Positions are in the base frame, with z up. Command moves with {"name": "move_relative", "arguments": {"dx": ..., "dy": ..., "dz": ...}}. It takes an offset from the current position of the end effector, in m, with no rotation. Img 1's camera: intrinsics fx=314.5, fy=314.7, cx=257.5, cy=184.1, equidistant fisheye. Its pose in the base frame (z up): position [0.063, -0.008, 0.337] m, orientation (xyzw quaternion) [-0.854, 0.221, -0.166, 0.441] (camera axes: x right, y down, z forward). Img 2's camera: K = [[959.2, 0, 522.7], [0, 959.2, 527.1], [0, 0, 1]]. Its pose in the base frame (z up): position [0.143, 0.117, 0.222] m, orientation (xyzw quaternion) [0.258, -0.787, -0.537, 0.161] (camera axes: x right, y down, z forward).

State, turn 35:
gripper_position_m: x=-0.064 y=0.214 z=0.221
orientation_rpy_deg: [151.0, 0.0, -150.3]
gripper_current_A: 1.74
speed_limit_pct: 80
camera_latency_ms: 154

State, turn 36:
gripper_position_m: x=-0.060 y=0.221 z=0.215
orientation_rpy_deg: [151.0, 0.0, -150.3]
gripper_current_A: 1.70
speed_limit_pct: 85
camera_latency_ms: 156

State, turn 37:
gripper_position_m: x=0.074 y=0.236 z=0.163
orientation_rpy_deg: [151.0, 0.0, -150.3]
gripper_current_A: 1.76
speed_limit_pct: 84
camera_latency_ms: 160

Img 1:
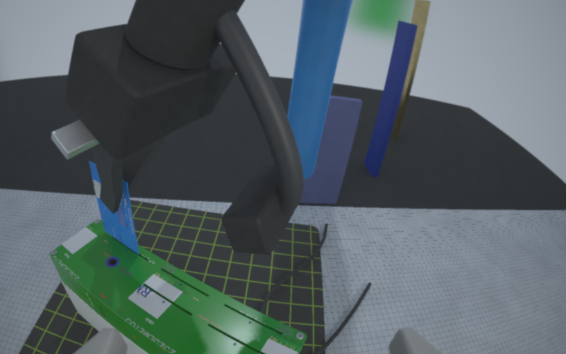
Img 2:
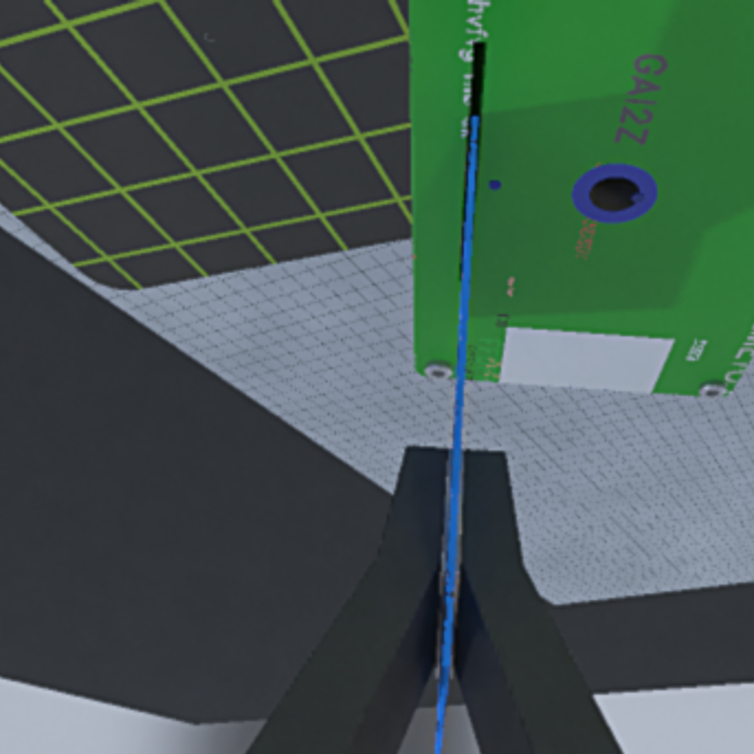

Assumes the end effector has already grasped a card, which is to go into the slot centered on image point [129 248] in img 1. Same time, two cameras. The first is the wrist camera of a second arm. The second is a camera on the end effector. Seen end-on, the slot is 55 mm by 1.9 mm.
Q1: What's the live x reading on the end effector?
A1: 0.074 m
